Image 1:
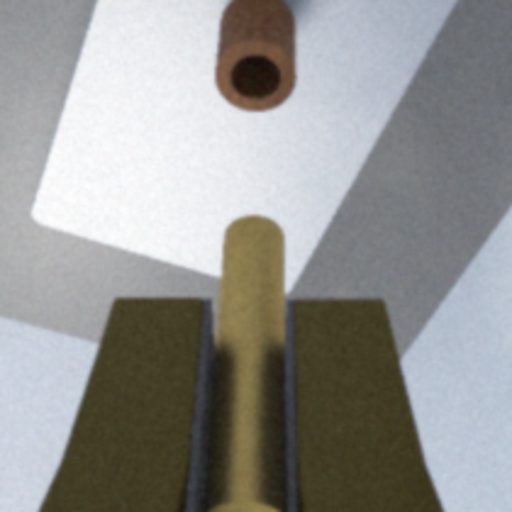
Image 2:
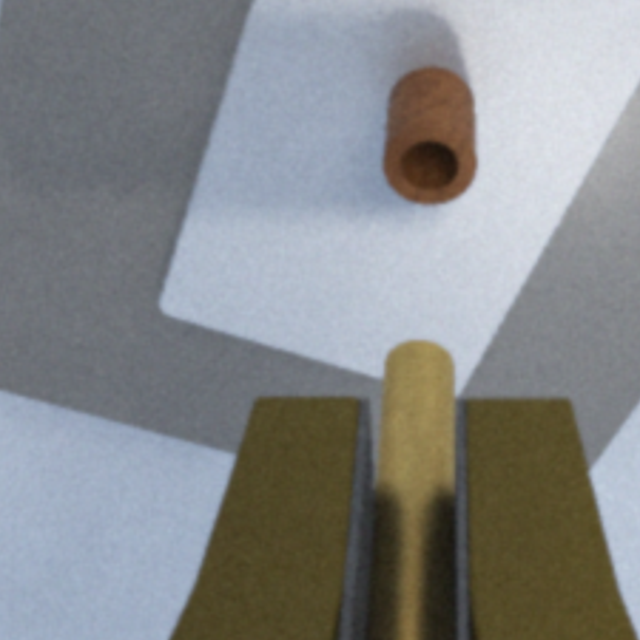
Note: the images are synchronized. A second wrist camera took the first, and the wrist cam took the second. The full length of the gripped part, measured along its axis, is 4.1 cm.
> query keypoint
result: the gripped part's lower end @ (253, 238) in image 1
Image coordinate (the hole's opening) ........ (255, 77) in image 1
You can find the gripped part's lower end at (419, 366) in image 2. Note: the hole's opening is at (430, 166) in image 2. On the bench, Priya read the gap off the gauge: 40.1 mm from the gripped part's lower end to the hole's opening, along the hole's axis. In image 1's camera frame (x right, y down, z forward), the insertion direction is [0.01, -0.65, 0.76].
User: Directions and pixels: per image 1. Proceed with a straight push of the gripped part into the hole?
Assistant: No. Move the gripped part 0.6 mm to the left and 0.8 mm further from the camera. Then guide it straight in.
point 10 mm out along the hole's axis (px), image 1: (254, 112)
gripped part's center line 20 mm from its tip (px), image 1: (250, 357)
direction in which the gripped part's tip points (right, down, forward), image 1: [0.01, -0.65, 0.76]
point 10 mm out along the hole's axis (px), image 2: (429, 206)
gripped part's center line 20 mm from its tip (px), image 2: (414, 504)
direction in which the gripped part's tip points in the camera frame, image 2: [0.01, -0.65, 0.76]
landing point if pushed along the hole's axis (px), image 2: (425, 170)
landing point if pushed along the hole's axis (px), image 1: (259, 73)
